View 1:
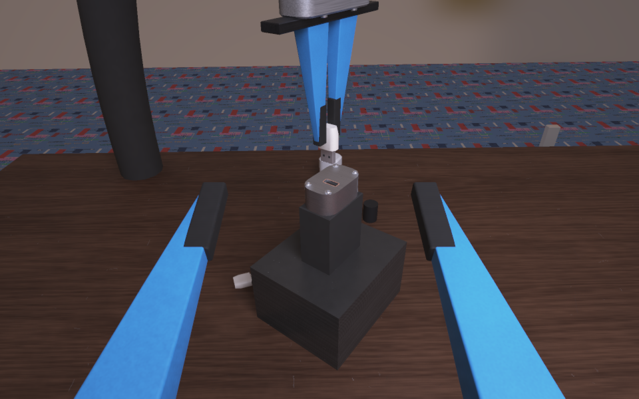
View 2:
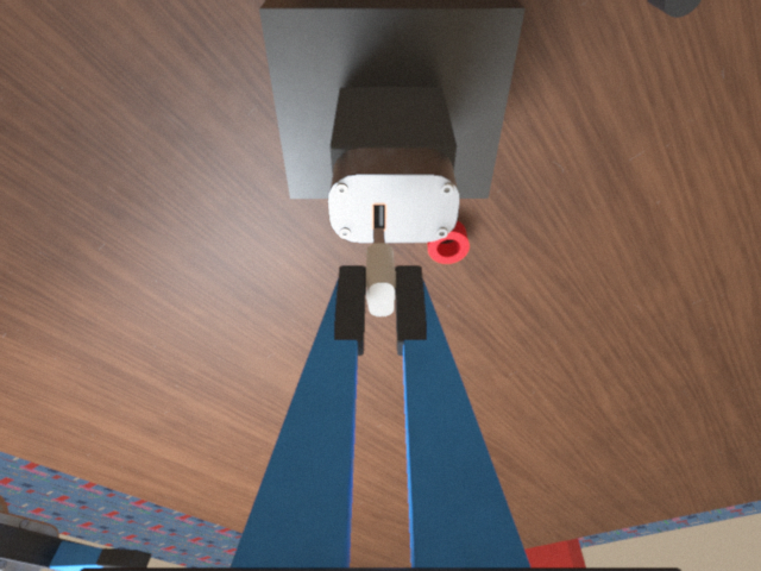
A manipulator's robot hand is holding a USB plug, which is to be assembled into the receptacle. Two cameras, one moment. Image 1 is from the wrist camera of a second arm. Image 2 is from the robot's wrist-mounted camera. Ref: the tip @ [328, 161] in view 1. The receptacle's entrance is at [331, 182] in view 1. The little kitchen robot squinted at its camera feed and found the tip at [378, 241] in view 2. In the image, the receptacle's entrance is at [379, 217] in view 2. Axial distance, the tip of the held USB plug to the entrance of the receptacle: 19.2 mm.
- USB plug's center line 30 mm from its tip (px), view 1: [327, 126]
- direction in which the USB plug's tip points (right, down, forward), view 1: [0.02, 0.86, 0.51]
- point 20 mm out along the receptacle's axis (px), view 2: [379, 249]
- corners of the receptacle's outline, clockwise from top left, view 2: [372, 203], [385, 203], [385, 229], [372, 229]
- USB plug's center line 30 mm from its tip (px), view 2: [381, 297]
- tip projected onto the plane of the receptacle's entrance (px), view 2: [378, 211]
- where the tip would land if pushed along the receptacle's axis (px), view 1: [328, 181]

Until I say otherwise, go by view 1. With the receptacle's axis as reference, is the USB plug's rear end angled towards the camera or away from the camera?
away

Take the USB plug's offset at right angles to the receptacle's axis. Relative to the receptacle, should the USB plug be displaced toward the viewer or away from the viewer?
Toward the viewer

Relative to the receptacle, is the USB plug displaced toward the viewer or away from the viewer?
Away from the viewer
